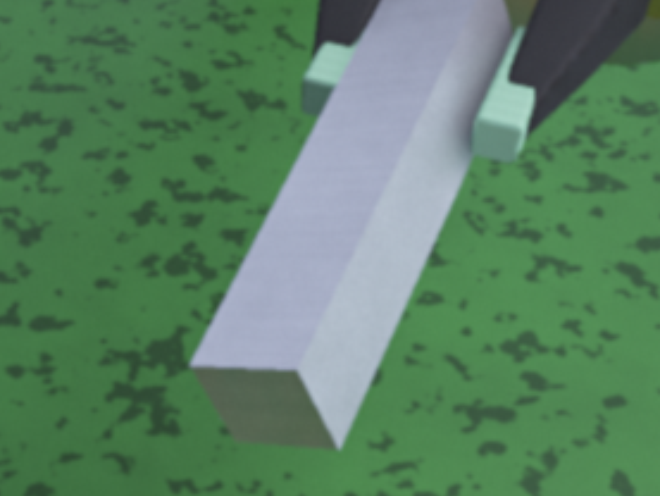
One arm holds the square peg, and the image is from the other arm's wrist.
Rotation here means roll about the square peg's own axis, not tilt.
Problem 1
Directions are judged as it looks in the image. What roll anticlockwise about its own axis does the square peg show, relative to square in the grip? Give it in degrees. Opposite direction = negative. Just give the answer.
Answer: 23

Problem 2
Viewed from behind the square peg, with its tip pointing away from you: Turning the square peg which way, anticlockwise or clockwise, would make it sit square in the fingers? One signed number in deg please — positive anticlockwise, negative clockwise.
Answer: 23

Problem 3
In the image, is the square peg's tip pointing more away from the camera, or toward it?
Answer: toward

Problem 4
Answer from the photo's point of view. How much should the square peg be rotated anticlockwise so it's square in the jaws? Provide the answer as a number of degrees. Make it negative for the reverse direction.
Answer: -23

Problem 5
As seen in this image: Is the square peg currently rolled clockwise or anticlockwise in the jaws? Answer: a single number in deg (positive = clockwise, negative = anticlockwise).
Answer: -23
